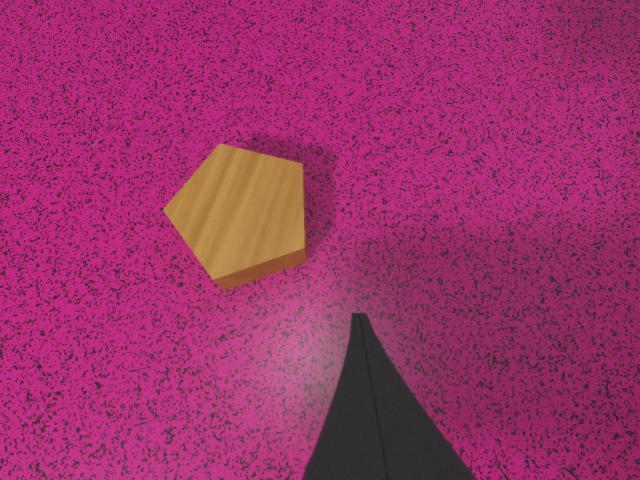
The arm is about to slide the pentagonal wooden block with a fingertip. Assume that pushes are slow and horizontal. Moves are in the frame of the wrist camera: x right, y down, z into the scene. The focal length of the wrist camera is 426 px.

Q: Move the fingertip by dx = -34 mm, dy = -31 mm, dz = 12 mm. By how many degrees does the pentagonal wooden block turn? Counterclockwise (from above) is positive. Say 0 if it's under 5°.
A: 0

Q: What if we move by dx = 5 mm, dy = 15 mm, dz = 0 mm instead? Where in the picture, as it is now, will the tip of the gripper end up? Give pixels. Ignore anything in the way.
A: (371, 368)
